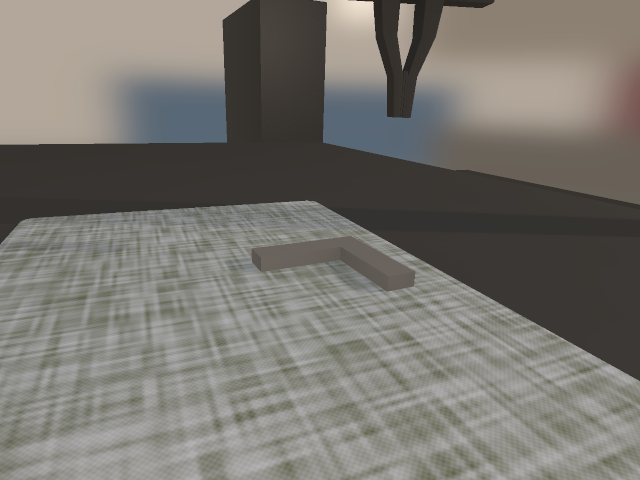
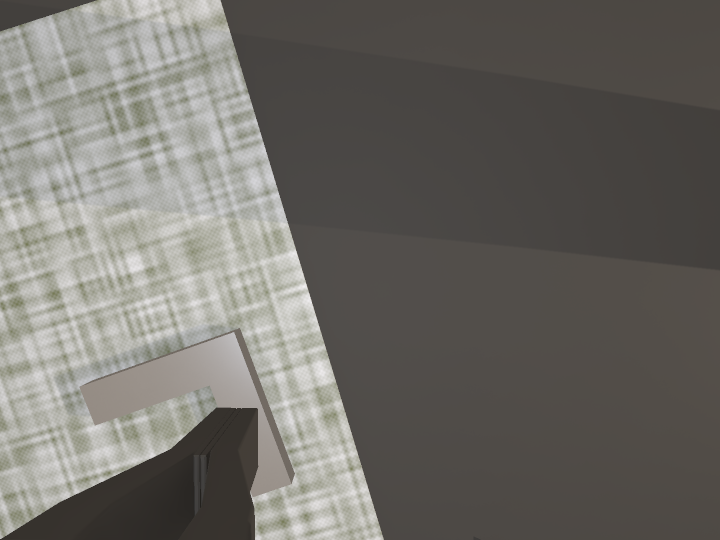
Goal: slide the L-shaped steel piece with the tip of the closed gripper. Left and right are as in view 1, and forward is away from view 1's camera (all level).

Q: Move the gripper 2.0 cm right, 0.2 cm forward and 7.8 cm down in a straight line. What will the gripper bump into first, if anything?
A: Nothing
